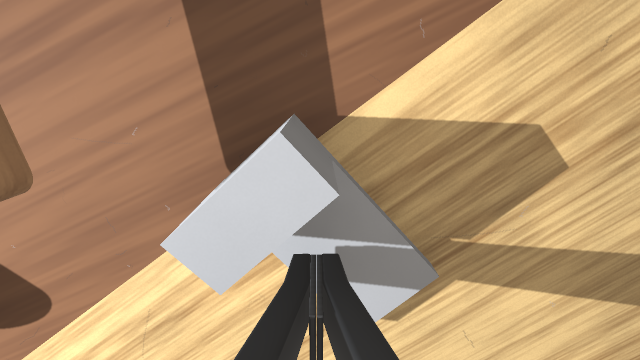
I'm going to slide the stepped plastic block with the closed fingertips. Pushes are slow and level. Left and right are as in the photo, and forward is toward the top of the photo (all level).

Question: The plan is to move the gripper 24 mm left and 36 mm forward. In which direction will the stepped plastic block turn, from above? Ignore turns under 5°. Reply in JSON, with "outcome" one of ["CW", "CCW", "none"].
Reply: {"outcome": "CW"}
